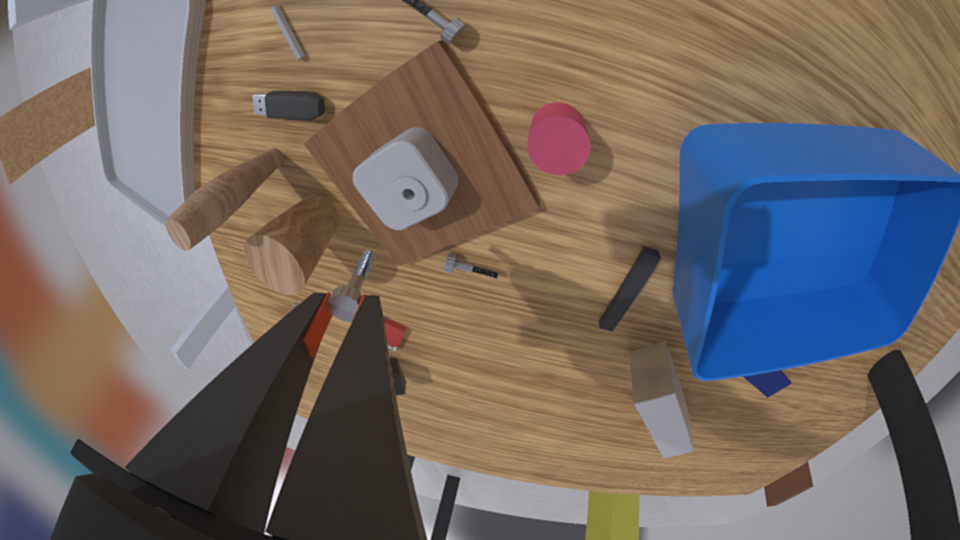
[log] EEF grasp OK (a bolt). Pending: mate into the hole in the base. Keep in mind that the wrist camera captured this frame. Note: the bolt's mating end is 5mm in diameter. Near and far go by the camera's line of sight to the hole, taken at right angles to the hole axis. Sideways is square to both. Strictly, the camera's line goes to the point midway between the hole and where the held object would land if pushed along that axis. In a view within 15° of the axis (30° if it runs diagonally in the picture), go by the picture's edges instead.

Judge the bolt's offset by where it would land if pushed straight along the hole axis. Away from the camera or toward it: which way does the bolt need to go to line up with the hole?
toward
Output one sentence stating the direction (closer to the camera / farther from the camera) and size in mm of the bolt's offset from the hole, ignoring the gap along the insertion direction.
The bolt is 8.5 mm farther from the camera.
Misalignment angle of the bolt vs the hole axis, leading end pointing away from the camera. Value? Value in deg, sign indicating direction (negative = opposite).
+9
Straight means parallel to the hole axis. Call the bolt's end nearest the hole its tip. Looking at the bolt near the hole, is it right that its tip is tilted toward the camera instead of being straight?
No
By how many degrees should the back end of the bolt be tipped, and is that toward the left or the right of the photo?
5°, toward the left.
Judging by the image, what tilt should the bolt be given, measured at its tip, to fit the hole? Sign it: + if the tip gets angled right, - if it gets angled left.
5°
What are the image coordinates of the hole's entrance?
x=408, y=195
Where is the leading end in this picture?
x=369, y=255
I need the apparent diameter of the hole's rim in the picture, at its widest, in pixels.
13 px
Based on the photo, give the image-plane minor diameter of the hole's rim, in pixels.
11 px
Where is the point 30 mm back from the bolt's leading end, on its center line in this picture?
x=345, y=306
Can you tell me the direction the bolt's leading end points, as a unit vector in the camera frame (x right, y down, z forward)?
[0.02, -0.58, 0.81]
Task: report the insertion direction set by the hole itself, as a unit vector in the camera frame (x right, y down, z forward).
[0.19, -0.63, 0.75]
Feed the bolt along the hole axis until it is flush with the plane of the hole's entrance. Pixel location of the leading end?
x=401, y=208
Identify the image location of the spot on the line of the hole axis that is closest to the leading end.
x=375, y=240
